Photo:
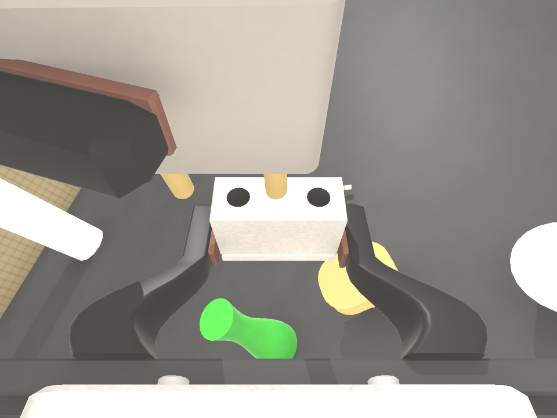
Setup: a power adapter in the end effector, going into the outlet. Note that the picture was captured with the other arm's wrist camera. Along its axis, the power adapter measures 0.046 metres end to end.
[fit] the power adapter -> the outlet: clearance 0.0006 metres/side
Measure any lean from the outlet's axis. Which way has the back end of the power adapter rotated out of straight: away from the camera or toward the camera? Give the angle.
Toward the camera, 8°
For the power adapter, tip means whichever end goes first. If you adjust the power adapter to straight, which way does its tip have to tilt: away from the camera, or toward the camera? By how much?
Toward the camera, 8 degrees
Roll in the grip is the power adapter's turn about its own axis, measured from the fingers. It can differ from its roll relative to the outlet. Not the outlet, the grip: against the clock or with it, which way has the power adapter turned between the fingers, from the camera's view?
against
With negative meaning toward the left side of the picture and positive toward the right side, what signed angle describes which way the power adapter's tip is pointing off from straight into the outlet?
+2°
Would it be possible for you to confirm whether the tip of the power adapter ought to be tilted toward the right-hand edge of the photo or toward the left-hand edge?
It ought to be tilted toward the left-hand edge.
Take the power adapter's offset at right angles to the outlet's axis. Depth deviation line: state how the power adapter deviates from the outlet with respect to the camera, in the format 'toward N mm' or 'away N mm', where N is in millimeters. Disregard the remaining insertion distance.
toward 3.7 mm
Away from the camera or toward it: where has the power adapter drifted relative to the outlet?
Toward it
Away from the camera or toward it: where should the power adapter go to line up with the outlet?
Away from it
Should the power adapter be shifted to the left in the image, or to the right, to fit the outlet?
It should be shifted to the right.
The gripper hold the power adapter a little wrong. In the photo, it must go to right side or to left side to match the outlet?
Right side
